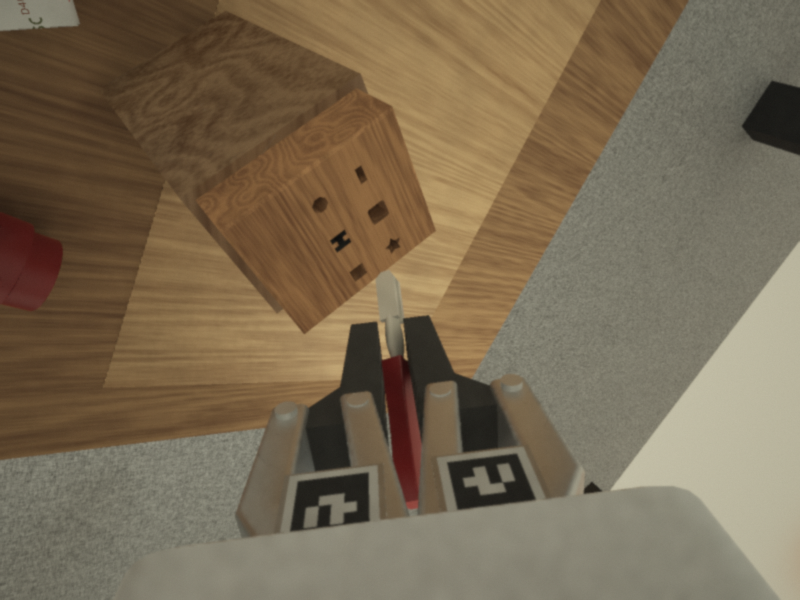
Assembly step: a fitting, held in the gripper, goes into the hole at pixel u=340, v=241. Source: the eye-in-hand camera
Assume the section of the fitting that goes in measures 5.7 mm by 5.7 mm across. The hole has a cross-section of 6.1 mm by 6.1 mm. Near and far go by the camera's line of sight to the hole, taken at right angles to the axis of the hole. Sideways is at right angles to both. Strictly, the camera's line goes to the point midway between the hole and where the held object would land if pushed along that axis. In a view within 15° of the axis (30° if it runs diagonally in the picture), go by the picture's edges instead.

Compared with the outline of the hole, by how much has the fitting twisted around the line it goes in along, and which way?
Anticlockwise, 8°.

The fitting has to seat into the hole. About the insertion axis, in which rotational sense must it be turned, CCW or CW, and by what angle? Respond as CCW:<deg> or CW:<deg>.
CW:8

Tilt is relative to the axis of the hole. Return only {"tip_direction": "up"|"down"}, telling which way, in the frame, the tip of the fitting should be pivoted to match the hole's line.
{"tip_direction": "down"}

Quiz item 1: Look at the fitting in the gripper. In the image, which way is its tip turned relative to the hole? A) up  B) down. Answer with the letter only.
A

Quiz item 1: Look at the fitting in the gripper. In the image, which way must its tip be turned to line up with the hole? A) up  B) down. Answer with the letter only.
B

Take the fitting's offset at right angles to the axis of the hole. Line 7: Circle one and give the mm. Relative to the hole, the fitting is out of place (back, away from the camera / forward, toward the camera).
Back, away from the camera, 5 mm

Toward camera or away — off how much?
5 mm away from the camera.

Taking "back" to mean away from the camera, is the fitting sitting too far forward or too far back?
too far back

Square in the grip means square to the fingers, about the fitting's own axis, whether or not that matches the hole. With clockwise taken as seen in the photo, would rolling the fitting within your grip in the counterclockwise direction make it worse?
Yes

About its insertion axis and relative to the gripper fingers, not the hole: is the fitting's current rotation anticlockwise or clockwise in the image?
anticlockwise
